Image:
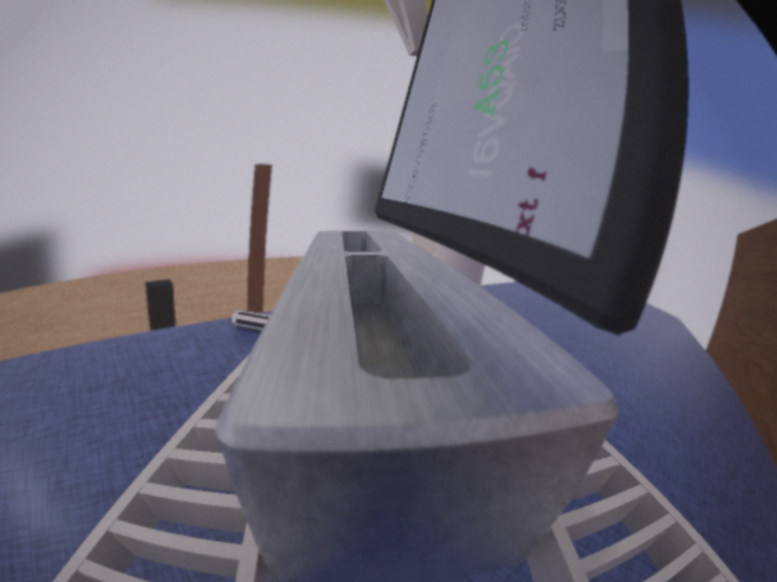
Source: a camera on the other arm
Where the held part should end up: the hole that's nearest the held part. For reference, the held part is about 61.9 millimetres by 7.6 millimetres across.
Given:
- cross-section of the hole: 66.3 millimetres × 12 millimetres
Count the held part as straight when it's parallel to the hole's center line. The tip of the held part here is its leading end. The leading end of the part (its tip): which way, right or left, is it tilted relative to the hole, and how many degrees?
Left, 14°
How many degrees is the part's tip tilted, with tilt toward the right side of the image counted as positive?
-14°
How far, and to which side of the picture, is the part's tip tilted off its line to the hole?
14° to the left
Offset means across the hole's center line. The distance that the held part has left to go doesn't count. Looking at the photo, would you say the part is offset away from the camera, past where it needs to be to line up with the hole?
No
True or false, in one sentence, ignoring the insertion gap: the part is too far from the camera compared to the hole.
False, it is not too far from the camera.
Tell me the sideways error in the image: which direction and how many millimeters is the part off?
Right, 11.8 mm
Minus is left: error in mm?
11.8 mm
